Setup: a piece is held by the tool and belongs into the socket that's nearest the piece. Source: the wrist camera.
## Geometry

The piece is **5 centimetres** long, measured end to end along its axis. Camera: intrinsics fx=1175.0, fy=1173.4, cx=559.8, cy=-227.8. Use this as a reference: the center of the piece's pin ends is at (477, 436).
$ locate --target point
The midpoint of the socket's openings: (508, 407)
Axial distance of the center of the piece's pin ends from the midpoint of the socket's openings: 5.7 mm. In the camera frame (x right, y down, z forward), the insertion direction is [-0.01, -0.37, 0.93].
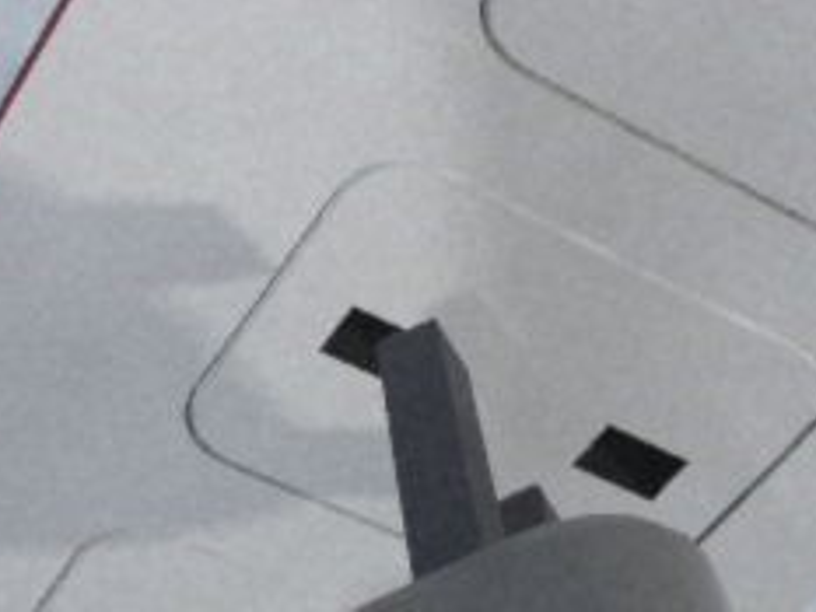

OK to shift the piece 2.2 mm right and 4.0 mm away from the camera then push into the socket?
No. Tilt the piece's back end 15° left and 7° towards the camera, pivoting on its tip. Roll it 39° counterclockwise, as seen from its back end. Then make that move, and slide it straight in.
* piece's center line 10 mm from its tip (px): (510, 588)
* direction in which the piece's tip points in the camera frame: [-0.27, -0.47, 0.84]
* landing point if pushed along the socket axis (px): (481, 367)
